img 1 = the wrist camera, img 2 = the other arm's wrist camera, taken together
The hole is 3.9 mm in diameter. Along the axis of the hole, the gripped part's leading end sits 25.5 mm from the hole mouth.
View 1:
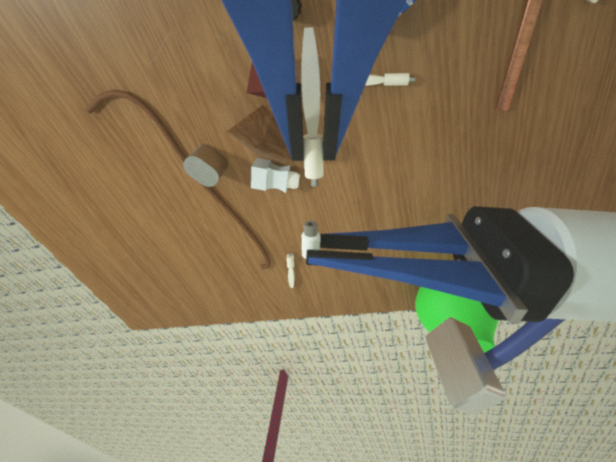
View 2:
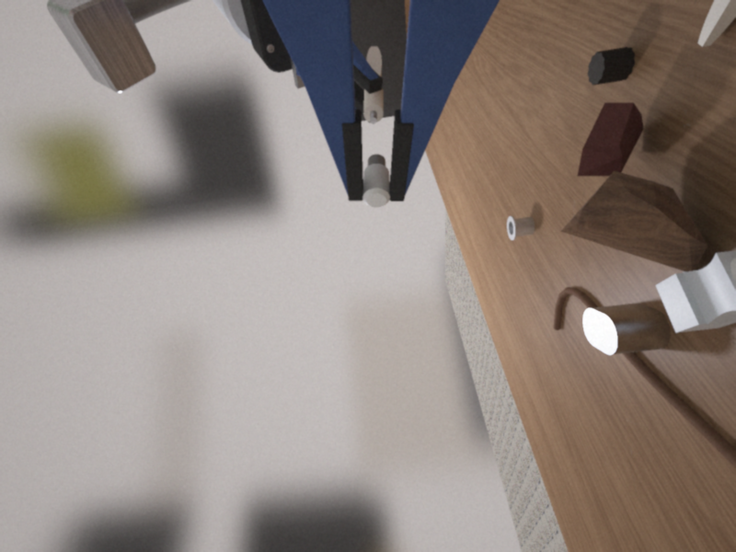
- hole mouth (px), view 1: (310, 223)
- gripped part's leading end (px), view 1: (314, 185)
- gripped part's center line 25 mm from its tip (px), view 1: (312, 138)
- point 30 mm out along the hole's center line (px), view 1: (310, 176)
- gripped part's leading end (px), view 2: (373, 120)
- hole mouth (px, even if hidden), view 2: (376, 160)
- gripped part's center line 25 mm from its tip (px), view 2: (373, 92)
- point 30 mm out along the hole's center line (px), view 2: (376, 119)
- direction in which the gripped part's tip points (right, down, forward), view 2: [-0.01, 0.83, -0.56]
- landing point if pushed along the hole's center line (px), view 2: (372, 156)
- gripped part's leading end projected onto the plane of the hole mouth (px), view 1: (314, 225)
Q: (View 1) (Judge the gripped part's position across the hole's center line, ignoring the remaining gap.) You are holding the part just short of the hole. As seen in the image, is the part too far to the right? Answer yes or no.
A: Yes
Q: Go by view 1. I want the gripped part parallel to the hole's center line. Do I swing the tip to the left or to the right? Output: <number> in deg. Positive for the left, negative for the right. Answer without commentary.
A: +2
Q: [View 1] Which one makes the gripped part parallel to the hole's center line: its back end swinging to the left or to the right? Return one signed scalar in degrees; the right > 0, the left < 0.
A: +2
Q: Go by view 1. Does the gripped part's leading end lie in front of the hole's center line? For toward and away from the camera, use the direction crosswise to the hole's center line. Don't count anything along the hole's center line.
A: yes
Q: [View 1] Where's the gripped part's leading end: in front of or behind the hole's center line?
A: in front
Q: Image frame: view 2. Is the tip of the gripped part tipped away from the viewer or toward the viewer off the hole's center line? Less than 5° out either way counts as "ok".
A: ok
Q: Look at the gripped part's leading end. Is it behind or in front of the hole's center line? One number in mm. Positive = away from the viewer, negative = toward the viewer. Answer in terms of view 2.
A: -2
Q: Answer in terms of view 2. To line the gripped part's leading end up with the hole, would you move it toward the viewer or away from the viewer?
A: away
